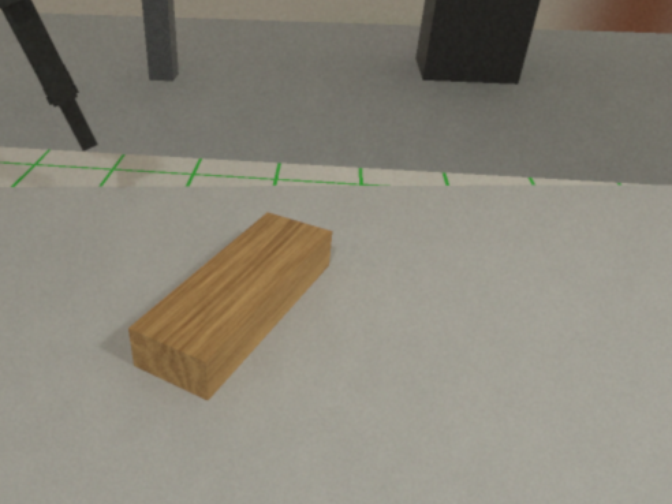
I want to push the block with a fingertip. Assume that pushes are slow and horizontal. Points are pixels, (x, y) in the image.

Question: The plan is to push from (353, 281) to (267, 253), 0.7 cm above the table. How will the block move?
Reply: It slides, and turns counterclockwise by about 30° (seen from above).
